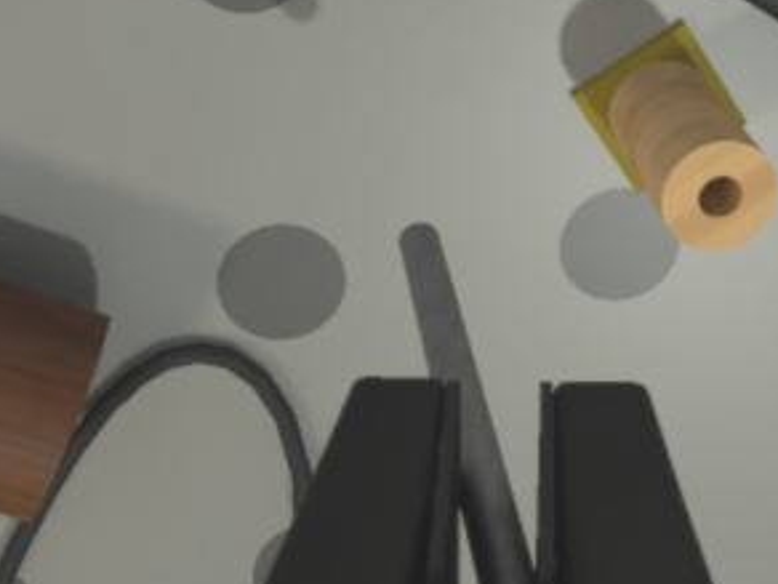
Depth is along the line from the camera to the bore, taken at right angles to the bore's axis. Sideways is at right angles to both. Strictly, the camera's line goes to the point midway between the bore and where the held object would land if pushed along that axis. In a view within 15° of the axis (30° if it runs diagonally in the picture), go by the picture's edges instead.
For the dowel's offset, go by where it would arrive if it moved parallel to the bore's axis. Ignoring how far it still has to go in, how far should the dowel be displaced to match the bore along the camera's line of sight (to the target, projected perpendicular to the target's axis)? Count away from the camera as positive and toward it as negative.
+20.3 mm

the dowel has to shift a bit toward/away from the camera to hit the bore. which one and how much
away, 20.3 mm

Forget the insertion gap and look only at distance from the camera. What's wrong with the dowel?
Too close to the camera.

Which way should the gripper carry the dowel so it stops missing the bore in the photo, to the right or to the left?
It should carry it to the right.

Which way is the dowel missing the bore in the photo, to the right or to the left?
It's missing it to the left.
